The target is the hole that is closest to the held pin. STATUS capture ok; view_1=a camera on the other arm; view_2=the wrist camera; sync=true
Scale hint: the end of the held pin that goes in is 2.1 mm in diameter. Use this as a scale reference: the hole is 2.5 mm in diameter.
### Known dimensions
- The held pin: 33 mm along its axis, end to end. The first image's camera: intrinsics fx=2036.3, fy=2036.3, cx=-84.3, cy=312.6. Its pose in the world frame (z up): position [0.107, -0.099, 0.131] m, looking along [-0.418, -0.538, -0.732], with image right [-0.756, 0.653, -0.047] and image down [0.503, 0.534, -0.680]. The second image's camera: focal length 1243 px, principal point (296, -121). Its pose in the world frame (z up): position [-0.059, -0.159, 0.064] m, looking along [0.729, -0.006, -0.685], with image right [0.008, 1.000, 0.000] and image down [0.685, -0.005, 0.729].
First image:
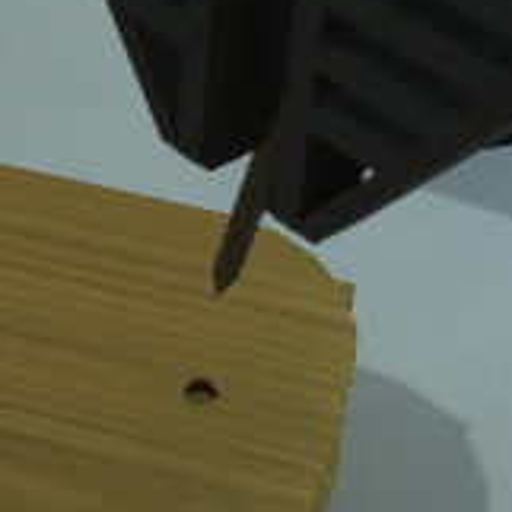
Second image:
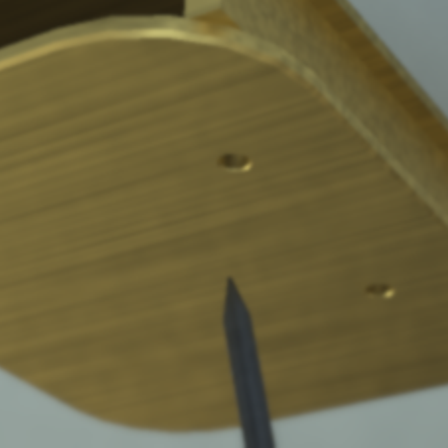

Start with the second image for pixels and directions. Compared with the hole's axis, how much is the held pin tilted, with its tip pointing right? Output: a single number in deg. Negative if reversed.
-12
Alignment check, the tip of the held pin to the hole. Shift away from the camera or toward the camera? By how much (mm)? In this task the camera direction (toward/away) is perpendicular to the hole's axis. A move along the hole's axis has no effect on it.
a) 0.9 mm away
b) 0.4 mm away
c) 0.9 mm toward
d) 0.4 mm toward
a
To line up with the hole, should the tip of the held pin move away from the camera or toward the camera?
Away
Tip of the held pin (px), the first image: (217, 294)
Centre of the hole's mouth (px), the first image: (201, 391)
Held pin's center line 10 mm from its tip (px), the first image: (247, 212)
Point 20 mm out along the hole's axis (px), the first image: (217, 201)
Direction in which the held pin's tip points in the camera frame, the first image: [-0.08, 0.56, 0.83]
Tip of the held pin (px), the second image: (229, 277)
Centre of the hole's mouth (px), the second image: (234, 162)
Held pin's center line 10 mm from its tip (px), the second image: (254, 413)
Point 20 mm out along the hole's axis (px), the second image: (224, 420)
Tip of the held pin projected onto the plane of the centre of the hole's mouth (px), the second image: (234, 156)
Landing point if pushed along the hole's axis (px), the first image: (209, 385)
